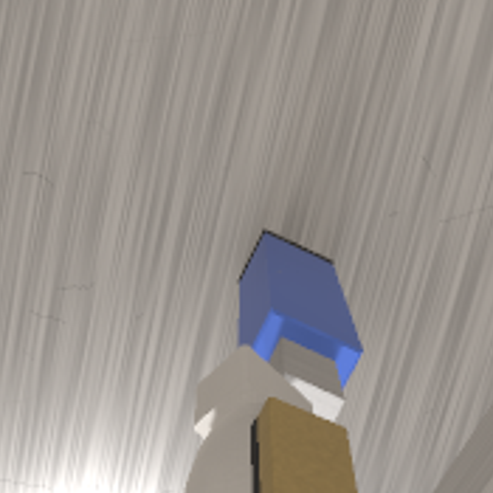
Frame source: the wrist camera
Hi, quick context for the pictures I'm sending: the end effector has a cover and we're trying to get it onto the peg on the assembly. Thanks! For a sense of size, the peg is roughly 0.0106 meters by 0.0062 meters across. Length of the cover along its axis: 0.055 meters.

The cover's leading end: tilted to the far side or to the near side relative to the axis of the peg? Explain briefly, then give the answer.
If it were straight, the cover would be seen about 20° from end-on
It's seen about 29° from end-on
Its rear end leans 29 - 20 = 9° to the far side, so its leading end points to the near side
Answer: Near side

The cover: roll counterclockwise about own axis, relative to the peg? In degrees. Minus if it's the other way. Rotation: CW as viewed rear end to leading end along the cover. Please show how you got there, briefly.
Across its leading end, its midline runs from (229, 417) to (280, 373)
Matched to the peg, that would run from (239, 423) to (270, 367)
So it's rolled about 20° clockwise
Answer: -20

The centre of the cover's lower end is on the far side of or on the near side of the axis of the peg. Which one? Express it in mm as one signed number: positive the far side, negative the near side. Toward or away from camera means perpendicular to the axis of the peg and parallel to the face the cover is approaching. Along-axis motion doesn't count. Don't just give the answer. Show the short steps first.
Leading end at (254, 395), peg at (306, 403)
Gap along the axis ≈ 7.1 mm
Pushed straight on, it lands at (254, 380)
Its miss has a component of 27.2 px to the near side
Scale that way ≈ 5.93 px/mm
Offset = 27.2 / 5.93 = 4.6 mm
Answer: -4.6

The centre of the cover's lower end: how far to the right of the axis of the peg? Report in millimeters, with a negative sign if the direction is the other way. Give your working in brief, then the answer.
Leading end at (254, 395), peg at (306, 403)
Gap along the axis ≈ 7.1 mm
Pushed straight on, it lands at (254, 380)
Its miss has a component of 50.1 px left
Scale that way ≈ 6.3 px/mm
Offset = 50.1 / 6.3 = 8.0 mm
Answer: -8.0
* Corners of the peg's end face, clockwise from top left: (285, 373), (345, 400), (327, 433), (268, 406)
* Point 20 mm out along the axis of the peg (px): (314, 451)
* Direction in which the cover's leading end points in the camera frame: [0.00, -0.58, 0.81]
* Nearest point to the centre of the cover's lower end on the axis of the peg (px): (309, 419)
